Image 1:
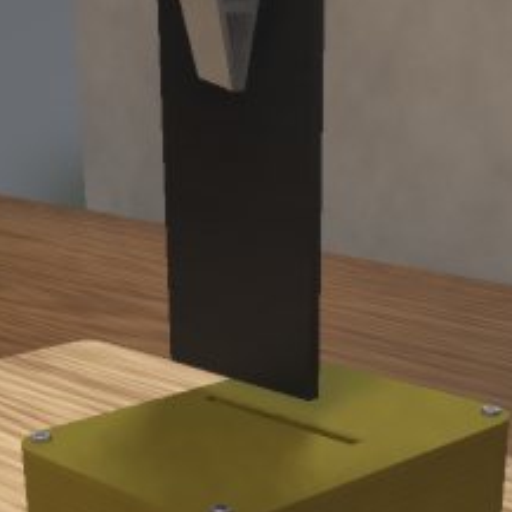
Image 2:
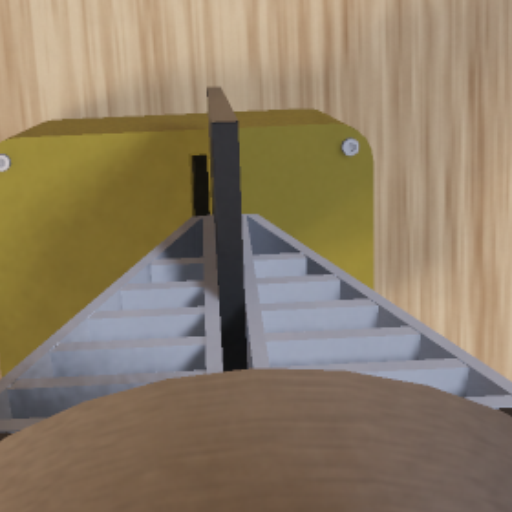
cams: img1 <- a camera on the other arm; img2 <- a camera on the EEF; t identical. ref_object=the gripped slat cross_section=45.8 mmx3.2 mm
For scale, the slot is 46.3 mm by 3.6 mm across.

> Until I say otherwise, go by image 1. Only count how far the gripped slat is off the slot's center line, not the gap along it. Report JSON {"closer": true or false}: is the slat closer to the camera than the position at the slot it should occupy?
{"closer": false}
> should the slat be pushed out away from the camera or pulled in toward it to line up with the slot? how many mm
pulled in toward the camera, 14 mm
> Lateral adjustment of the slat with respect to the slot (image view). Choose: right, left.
Right
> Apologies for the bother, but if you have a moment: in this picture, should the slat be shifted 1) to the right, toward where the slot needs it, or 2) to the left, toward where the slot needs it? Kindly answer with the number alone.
1
